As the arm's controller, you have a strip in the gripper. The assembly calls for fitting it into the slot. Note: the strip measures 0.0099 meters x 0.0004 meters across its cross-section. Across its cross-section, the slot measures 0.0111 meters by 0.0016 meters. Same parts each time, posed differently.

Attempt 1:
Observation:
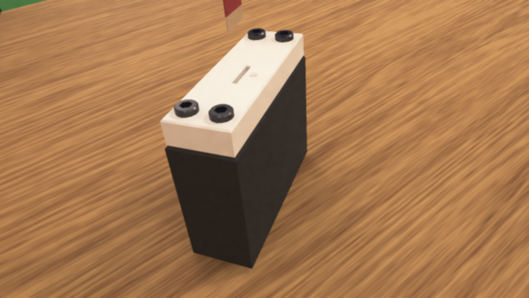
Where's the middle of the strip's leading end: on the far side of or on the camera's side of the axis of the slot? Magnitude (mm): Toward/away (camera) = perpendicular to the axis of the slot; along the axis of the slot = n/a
0 mm
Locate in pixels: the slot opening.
(241, 74)
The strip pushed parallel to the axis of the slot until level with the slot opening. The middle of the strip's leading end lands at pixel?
(241, 74)
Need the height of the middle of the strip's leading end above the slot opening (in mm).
15

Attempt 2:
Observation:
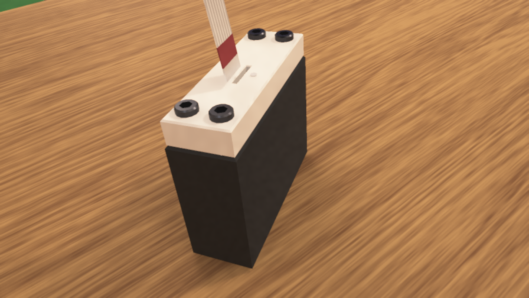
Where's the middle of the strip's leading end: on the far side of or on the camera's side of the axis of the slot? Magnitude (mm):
3 mm to the camera's side
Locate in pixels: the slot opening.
(241, 74)
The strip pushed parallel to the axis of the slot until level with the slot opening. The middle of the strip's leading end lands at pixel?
(234, 79)
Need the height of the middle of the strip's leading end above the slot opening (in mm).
2

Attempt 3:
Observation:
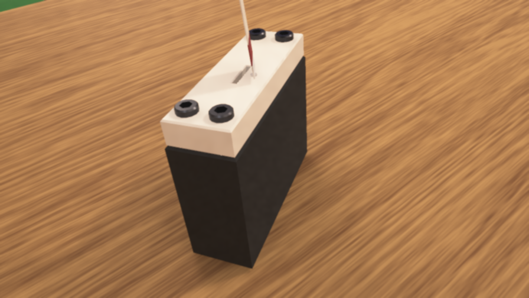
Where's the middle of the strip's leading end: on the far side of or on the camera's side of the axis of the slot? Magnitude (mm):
2 mm to the camera's side
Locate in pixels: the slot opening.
(241, 74)
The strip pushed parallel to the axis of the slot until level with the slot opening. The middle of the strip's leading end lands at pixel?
(254, 75)
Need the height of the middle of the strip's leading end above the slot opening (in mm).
1

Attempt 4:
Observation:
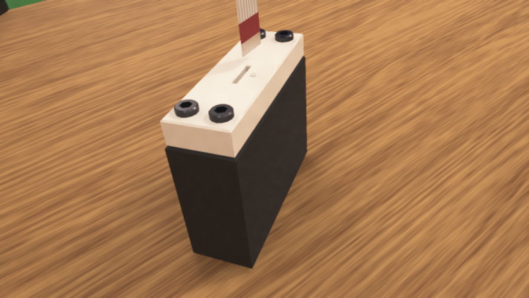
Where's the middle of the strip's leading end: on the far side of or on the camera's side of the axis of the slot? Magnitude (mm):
8 mm to the far side
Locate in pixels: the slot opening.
(241, 74)
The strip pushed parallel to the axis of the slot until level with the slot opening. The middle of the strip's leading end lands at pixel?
(253, 60)
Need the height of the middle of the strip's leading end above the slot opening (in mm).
4

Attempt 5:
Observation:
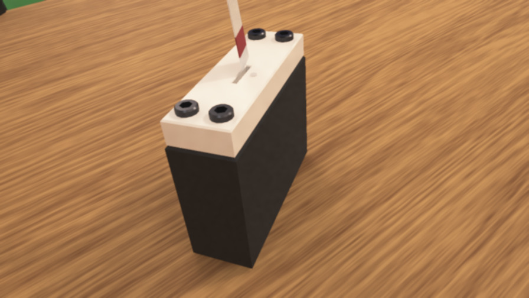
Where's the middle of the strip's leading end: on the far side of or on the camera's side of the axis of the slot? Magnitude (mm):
4 mm to the far side
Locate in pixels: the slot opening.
(241, 74)
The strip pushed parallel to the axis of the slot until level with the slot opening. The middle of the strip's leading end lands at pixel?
(246, 67)
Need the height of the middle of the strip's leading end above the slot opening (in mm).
1

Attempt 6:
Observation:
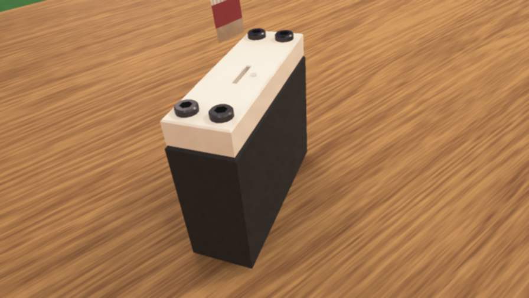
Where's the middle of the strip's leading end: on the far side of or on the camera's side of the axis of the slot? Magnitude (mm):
1 mm to the far side
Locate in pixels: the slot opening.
(241, 74)
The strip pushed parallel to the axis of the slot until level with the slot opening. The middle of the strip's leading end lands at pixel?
(236, 73)
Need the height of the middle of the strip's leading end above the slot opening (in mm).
11

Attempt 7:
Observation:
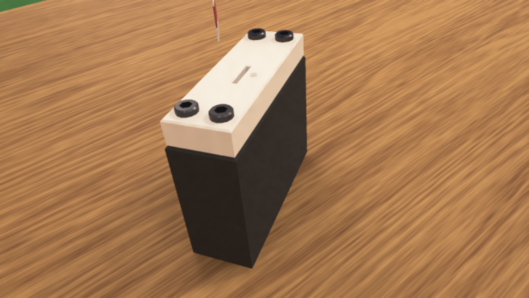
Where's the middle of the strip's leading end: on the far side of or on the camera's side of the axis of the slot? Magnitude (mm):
10 mm to the far side
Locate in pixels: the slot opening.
(241, 74)
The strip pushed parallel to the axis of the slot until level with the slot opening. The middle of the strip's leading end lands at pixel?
(222, 62)
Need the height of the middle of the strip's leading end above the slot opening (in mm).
9

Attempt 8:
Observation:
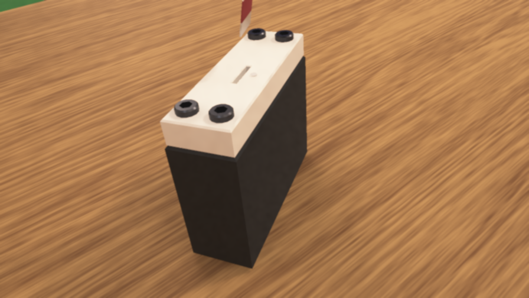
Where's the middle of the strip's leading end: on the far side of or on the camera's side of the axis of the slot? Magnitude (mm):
5 mm to the far side
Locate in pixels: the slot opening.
(241, 74)
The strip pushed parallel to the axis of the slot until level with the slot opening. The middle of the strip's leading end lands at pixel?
(248, 65)
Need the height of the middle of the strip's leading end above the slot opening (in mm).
11
